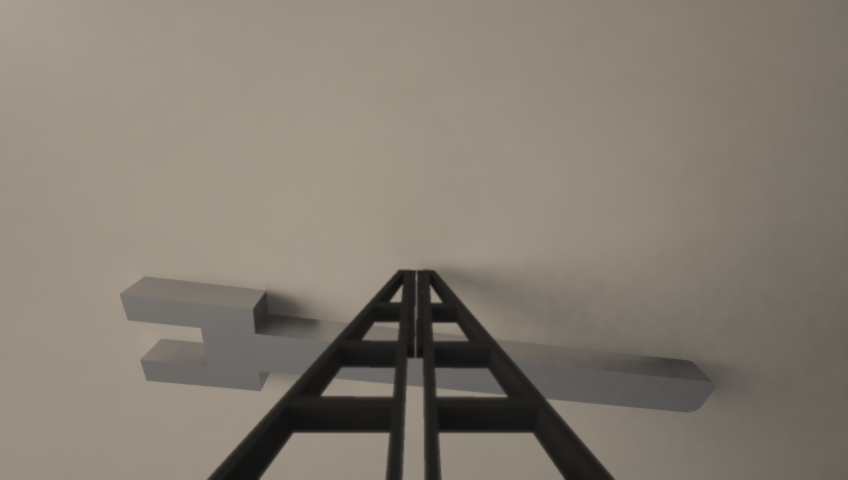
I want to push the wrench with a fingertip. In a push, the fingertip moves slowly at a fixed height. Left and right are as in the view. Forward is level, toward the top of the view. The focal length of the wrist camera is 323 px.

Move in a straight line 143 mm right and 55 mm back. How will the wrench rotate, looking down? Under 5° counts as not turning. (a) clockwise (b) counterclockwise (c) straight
c
